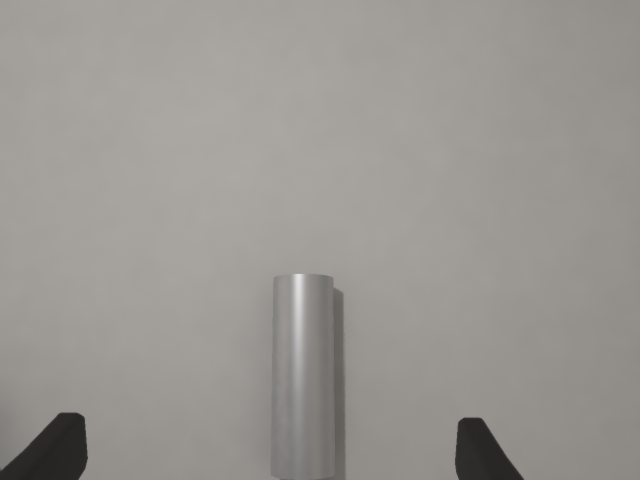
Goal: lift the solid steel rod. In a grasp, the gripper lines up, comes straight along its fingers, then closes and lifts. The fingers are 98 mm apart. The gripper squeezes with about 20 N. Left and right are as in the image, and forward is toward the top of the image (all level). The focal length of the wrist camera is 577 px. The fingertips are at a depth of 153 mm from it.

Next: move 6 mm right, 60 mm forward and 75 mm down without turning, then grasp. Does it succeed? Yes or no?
No

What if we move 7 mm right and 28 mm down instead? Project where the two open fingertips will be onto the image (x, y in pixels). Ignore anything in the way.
(143, 427) and (456, 431)

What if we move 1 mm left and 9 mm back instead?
(77, 474) and (452, 478)

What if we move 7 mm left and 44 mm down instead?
(113, 423) and (403, 426)

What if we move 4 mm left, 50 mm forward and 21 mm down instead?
(111, 265) and (419, 270)
